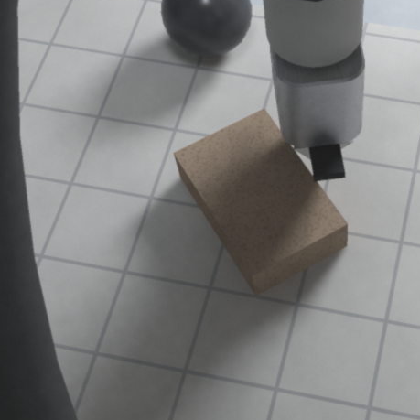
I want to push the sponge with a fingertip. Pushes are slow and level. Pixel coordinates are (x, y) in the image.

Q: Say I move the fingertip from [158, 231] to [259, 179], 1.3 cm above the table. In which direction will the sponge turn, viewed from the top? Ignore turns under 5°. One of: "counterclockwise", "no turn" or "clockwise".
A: clockwise
